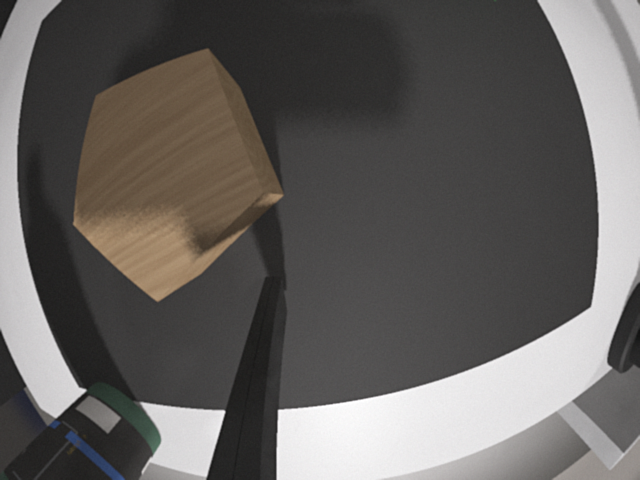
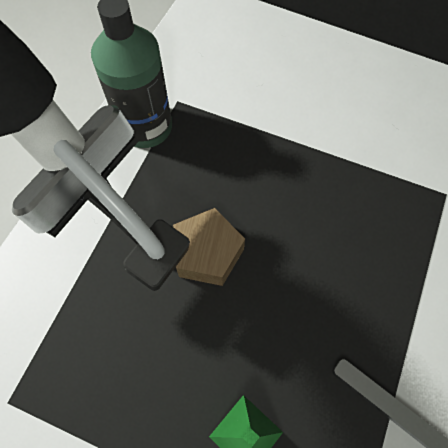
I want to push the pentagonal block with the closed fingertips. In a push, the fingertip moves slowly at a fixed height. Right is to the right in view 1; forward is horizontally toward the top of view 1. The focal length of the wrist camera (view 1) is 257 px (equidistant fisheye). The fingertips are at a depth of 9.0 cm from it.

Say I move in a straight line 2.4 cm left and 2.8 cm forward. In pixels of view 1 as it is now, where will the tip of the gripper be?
(210, 214)

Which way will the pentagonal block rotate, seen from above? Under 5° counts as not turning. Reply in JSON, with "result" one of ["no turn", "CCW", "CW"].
{"result": "no turn"}

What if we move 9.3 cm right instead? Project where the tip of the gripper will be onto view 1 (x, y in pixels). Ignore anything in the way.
(504, 284)
